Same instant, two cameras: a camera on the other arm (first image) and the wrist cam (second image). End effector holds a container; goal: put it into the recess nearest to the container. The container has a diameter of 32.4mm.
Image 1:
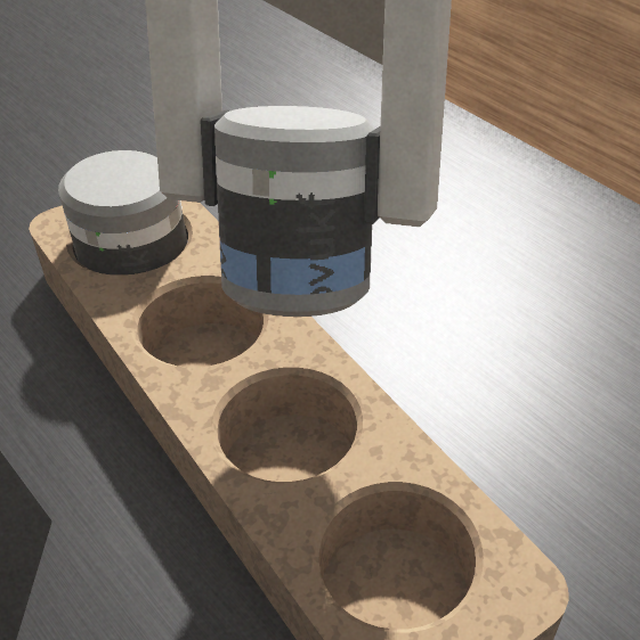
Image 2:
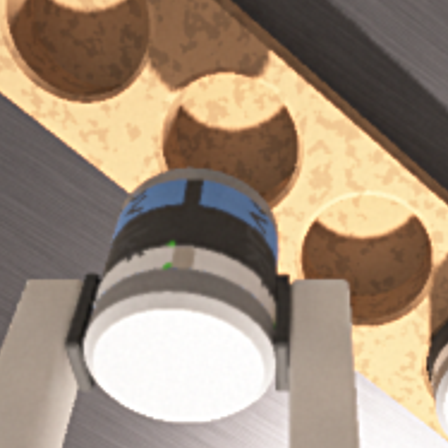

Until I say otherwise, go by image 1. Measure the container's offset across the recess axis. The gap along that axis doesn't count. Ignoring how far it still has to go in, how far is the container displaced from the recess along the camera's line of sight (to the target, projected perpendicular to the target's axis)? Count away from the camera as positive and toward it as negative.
+9 mm

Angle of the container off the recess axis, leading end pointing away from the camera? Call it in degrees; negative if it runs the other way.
-20

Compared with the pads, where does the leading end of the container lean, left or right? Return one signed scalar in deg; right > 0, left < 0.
0

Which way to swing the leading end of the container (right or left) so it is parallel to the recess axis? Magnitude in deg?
Right, 3°

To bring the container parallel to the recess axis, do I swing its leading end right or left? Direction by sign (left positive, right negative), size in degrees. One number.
-3
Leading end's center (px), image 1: (296, 292)
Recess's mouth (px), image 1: (287, 421)
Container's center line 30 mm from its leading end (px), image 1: (295, 156)
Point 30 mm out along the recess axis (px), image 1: (281, 332)
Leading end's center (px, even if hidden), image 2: (200, 229)
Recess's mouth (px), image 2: (228, 147)
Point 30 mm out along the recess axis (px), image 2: (204, 179)
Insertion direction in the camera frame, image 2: [0.08, -0.43, 0.90]
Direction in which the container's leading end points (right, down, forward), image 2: [0.00, -0.71, 0.71]
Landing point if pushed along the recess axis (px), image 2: (227, 186)
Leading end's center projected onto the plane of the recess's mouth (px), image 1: (301, 393)

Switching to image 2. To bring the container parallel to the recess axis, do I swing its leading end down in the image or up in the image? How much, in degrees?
Down, 20°

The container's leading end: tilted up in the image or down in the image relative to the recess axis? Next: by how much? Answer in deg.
Up, 20°

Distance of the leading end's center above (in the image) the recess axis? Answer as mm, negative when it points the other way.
-9

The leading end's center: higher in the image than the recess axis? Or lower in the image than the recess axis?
Lower
